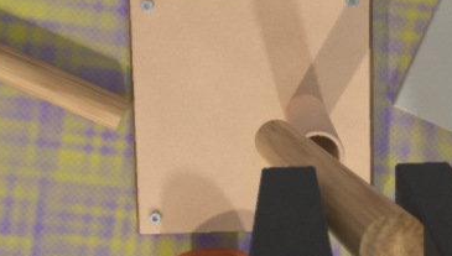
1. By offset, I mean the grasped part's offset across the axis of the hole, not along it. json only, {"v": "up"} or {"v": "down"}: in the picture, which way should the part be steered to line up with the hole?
{"v": "down"}
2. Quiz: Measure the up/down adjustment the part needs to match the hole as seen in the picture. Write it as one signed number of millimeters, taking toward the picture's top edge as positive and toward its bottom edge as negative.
-4.3 mm
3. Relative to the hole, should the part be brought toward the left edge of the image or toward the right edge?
It should be brought toward the right edge.
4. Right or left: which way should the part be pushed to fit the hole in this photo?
It should be pushed to the right.
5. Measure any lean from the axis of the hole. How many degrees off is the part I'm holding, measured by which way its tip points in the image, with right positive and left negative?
-11°
